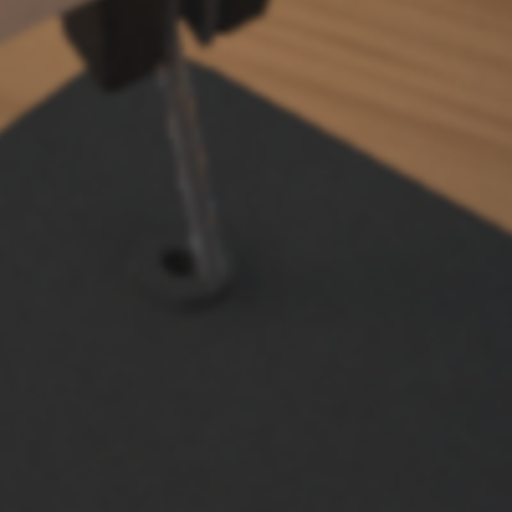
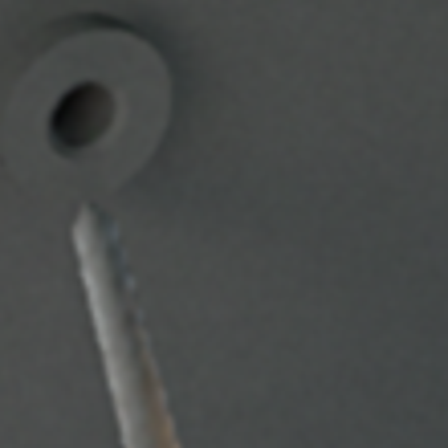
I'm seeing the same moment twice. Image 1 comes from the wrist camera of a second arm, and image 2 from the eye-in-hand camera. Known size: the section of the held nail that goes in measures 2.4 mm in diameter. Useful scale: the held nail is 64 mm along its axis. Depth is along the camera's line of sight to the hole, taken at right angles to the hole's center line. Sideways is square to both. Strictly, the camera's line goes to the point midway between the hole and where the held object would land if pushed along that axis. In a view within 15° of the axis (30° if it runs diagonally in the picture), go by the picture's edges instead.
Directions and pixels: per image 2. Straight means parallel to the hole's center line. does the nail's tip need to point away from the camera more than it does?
no

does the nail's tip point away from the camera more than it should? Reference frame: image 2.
yes

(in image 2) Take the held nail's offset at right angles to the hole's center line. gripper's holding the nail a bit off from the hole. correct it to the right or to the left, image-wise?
to the right

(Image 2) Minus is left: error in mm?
-3 mm

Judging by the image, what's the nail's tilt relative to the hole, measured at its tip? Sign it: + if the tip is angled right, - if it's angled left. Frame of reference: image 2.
10°

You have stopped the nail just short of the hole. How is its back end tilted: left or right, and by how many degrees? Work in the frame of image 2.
Left, 10°

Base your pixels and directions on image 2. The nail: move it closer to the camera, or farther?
Closer
